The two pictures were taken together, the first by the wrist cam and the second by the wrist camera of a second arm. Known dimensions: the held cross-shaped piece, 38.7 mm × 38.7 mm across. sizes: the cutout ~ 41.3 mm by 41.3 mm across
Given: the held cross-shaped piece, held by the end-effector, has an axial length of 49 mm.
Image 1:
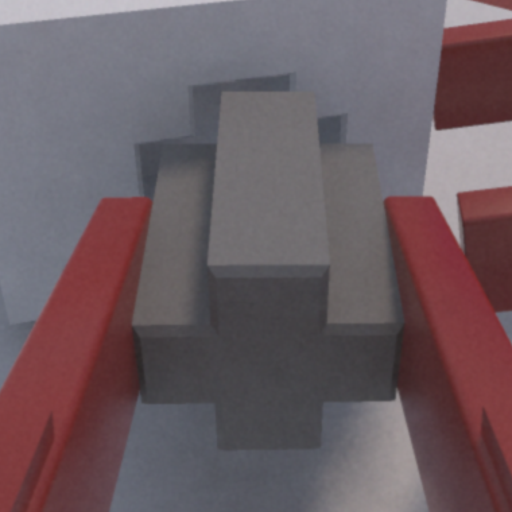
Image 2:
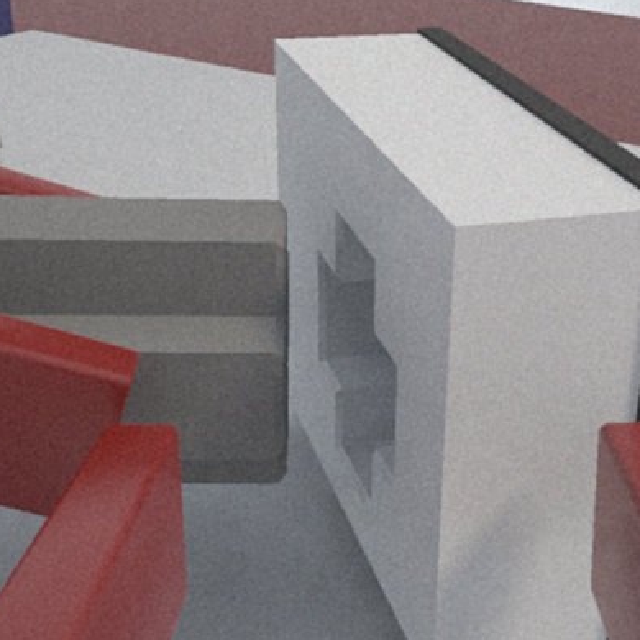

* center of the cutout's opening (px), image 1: (244, 171)
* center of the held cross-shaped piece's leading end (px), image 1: (268, 176)
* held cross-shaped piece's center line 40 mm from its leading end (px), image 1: (268, 326)
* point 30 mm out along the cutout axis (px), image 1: (284, 266)
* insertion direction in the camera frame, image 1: [-0.28, -0.56, 0.78]
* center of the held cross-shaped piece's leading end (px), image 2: (286, 343)
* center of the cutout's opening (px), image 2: (353, 364)
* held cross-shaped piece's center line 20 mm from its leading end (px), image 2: (149, 342)
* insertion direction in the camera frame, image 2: [0.95, -0.12, 0.30]
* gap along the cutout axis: 10.9 mm
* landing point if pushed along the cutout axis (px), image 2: (357, 335)
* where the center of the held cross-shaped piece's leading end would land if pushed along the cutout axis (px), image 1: (254, 145)

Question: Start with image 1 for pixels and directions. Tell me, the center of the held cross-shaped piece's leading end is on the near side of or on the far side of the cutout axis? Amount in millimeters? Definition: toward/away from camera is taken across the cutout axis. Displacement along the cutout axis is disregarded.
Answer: near side, 5.1 mm

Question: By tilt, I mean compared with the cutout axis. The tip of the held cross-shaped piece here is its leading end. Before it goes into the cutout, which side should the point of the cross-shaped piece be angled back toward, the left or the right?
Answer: It should be angled back toward the left.

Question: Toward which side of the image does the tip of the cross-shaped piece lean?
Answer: Right

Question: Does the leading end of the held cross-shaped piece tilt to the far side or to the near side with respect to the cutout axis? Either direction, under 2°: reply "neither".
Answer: far side

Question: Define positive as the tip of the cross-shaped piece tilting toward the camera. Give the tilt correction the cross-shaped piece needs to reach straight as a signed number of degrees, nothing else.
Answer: 5

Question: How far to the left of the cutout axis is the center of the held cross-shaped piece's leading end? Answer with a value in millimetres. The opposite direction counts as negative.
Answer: -3.9

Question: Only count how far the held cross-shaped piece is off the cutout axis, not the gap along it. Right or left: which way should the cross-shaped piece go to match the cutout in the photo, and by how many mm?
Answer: Left, 3.9 mm

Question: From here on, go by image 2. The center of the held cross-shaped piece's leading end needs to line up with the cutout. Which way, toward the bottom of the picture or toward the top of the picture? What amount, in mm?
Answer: down, 4.3 mm

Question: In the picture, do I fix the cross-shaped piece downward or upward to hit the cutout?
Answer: Fix it downward in the picture.
